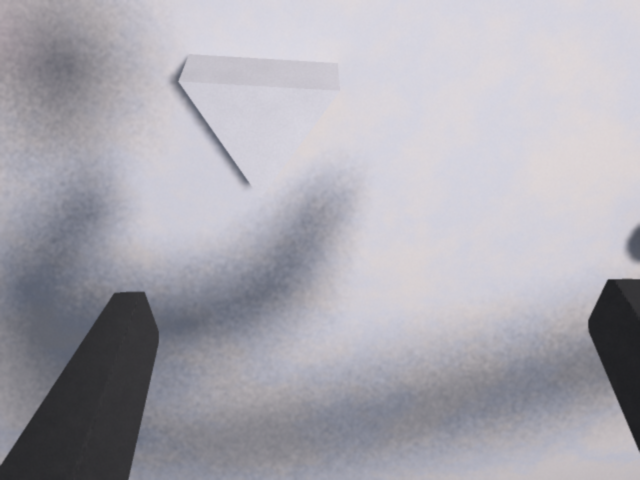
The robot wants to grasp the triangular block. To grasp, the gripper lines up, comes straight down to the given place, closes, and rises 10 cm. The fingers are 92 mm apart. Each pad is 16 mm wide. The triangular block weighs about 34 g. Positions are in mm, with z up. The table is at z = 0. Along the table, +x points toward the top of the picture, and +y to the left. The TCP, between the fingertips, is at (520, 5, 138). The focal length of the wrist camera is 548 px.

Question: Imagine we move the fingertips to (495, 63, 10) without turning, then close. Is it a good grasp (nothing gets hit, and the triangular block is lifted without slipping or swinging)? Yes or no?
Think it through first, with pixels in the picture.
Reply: Open fingertips: (90, 113) and (315, 107)
Their height above the table: 10 mm
Way in: a finger hits the triangular block at (325, 109).
Answer: No
